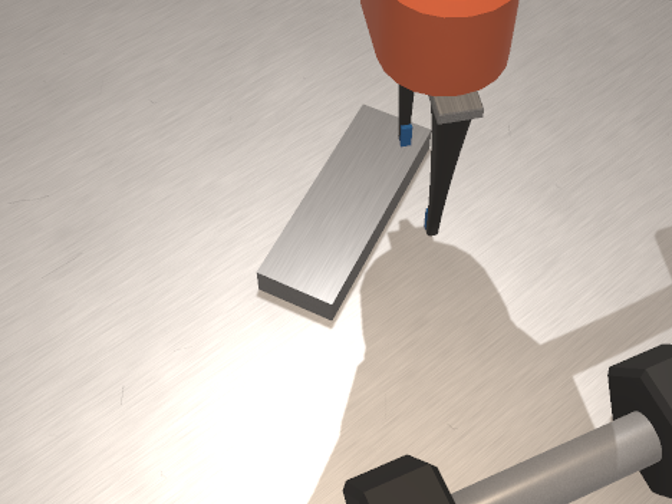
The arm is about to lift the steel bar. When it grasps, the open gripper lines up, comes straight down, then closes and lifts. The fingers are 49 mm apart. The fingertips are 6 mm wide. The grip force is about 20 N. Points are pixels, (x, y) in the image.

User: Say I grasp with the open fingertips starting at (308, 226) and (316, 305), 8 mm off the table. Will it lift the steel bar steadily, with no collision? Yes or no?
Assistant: No
